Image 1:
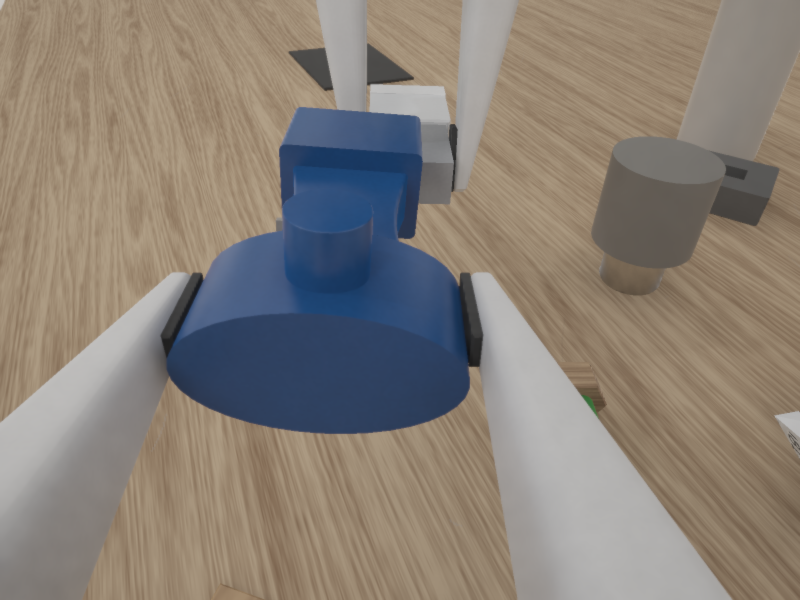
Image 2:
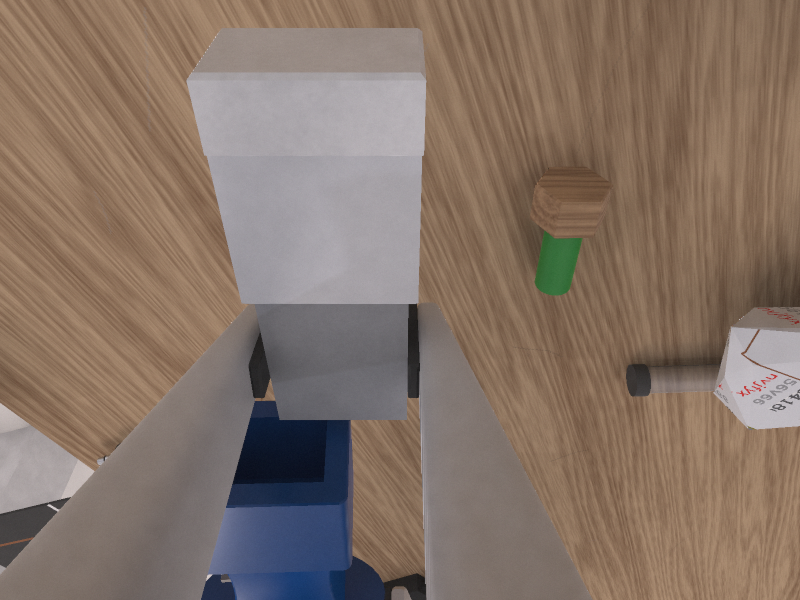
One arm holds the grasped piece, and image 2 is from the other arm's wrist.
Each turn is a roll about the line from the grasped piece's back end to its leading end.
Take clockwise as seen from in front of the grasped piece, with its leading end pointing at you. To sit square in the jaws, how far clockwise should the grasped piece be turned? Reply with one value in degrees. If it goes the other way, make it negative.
4
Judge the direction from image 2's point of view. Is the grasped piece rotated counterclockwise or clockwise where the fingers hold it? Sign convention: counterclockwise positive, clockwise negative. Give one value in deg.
4
